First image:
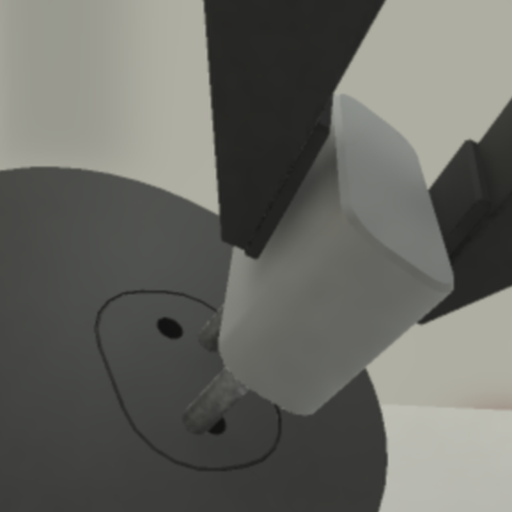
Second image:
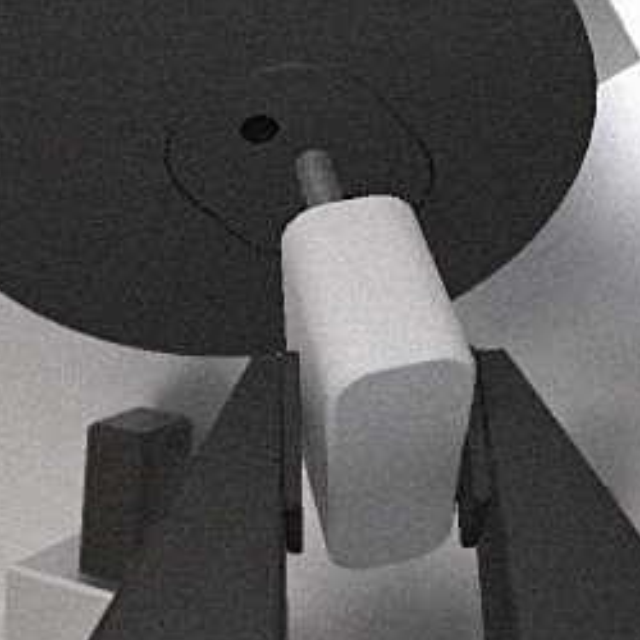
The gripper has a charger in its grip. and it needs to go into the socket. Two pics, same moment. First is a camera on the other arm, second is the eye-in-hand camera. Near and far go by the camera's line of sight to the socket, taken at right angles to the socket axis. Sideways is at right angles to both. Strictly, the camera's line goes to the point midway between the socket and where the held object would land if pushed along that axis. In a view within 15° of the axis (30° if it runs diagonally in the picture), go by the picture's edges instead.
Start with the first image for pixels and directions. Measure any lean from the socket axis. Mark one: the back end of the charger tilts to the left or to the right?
right
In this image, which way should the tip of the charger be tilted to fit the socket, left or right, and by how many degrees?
Right, 6 degrees
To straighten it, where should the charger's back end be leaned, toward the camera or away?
It should be leaned toward the camera.
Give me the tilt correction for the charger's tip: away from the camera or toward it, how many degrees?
Away from the camera, 6°
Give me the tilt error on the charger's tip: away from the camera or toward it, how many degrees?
Toward the camera, 6°
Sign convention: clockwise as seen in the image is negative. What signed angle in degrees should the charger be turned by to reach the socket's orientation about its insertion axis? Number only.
34
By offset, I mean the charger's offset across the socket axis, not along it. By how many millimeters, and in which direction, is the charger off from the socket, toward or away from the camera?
4.2 mm toward the camera
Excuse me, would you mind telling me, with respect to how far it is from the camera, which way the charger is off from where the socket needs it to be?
Too near the camera
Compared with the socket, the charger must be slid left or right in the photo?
Left
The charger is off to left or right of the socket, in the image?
Right
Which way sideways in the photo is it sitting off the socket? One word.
right
